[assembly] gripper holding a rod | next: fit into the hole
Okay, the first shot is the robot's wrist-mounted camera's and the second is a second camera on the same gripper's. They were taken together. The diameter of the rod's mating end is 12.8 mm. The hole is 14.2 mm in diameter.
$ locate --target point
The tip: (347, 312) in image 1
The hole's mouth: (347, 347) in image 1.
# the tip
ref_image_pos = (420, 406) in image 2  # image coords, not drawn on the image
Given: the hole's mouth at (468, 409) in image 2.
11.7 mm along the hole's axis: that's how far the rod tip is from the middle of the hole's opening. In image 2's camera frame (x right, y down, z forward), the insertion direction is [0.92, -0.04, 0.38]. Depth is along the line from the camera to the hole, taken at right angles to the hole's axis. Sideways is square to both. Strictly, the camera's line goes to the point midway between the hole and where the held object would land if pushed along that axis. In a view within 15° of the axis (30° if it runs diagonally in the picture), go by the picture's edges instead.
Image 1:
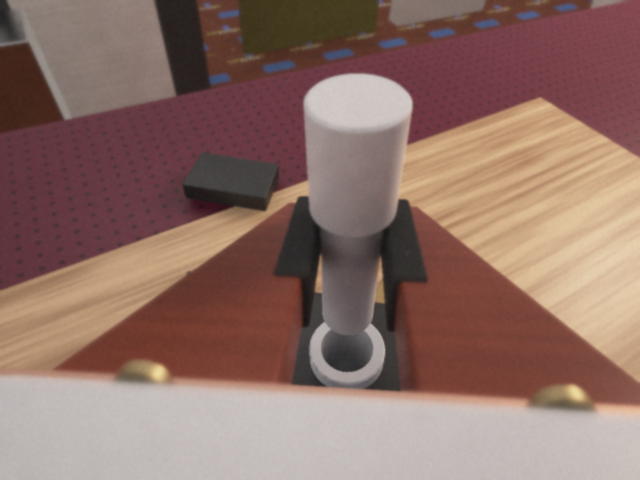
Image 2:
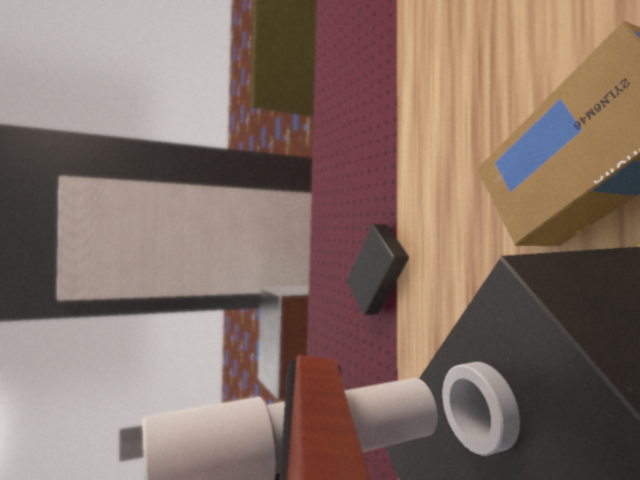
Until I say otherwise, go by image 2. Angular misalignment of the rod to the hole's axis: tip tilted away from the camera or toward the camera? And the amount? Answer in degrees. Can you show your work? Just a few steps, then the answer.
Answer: Tip at (420, 406)
50 mm back along its center line: (201, 453)
If it were straight, that would be at (201, 454)
The difference has a component of 0.2 px toward the camera
At about 0.55 px/mm, that's 0.2 / 0.55 = 0.4 mm
Its rear end leans asin(0.4 / 50) = 0° that way
Answer: 0°
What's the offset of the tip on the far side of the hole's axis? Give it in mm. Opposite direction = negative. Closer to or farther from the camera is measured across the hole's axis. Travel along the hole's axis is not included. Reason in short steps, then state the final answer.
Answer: Image 2: tip at (420, 406), hole at (468, 409)
Image 1: tip at (347, 312), hole at (347, 347)
Let g be the gap along the axis, d the offset away from image 2's camera, and s the offset downward in image 2
s ≈ -2.9 mm
In image 2 it looks 10.4 mm out along the axis: 0.79 g + 0.61 d + 0.01 s = 10.4
In image 1 it looks -0.2 mm across the axis (right is positive): -0.87 d - 0.5 s = -0.2
Solving: g = 11.7 mm, d = 1.9 mm
Answer: +1.9
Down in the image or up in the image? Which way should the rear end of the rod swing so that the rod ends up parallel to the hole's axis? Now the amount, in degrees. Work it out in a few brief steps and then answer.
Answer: Tip at (420, 406)
50 mm back along its center line: (201, 453)
If it were straight, that would be at (201, 454)
The difference has a component of 1.0 px up in the image
At about 5.75 px/mm, that's 1.0 / 5.75 = 0.2 mm
Its rear end leans asin(0.2 / 50) = 0° that way
Answer: 0°
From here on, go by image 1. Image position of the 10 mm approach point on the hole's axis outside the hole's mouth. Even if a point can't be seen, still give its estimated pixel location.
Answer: (347, 328)
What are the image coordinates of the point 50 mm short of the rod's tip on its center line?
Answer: (355, 153)
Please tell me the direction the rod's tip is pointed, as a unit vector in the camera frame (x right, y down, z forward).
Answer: [0.02, 0.67, 0.74]
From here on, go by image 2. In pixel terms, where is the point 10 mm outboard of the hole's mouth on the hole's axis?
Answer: (434, 417)
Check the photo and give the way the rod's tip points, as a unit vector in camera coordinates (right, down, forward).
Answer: [0.92, -0.03, 0.38]
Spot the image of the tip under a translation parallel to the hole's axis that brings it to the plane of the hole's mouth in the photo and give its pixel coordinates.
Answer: (460, 397)
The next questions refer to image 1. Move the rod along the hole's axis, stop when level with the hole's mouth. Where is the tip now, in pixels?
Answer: (346, 335)
